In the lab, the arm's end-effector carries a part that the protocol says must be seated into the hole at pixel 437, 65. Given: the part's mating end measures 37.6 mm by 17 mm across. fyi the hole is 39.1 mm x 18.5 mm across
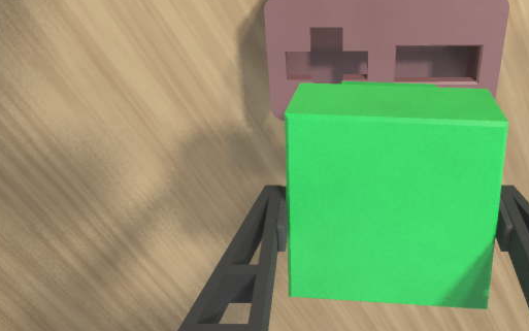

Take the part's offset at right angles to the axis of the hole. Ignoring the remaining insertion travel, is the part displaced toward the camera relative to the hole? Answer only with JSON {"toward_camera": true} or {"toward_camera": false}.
{"toward_camera": true}

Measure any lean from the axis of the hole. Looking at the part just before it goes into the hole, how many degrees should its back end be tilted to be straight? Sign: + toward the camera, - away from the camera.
-12°

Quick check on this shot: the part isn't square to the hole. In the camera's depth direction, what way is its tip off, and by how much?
Away from the camera, 12°

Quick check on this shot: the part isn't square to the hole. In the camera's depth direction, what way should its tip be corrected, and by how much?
Toward the camera, 12°

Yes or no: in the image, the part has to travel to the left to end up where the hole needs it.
No

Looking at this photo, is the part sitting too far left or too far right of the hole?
It's sitting too far left.

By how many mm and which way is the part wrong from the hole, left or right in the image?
25 mm left
